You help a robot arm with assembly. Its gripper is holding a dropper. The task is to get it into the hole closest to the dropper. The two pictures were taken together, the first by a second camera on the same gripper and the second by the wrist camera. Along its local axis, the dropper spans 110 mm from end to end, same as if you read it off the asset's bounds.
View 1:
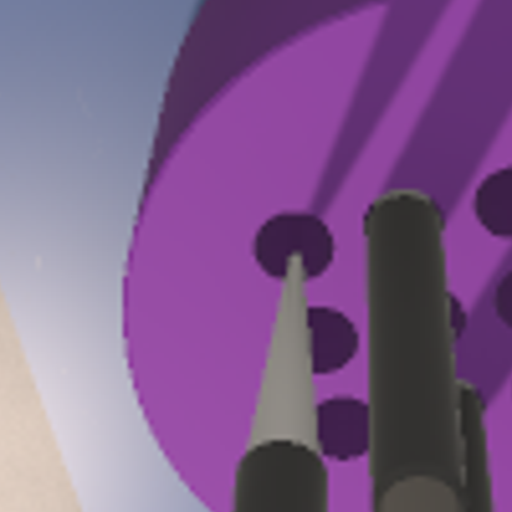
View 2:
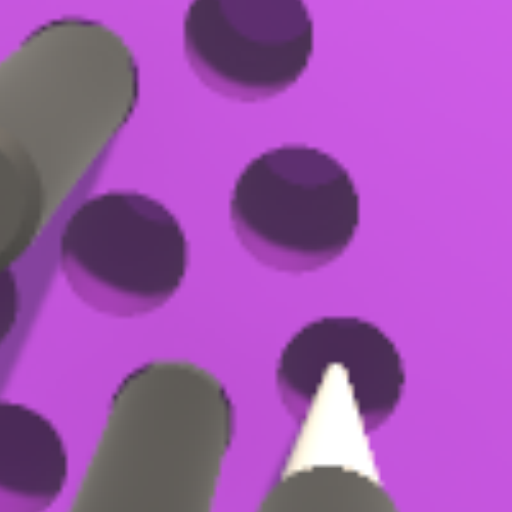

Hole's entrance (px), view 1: (293, 247)
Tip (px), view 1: (295, 260)
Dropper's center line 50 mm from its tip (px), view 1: (281, 484)
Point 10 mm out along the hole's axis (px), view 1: (291, 284)
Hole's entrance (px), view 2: (340, 378)
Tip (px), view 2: (335, 374)
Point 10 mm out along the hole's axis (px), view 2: (338, 405)
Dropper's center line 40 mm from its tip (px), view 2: (329, 502)
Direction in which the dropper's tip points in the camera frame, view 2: [0.04, -0.23, 0.97]
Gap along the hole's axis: 2.0 mm
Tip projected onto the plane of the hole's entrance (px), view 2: (336, 369)
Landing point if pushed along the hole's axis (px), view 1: (296, 252)
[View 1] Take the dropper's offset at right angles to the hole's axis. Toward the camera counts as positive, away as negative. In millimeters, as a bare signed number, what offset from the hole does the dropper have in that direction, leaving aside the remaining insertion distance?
-0.8
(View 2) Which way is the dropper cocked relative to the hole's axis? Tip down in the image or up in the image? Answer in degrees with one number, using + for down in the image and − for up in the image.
0
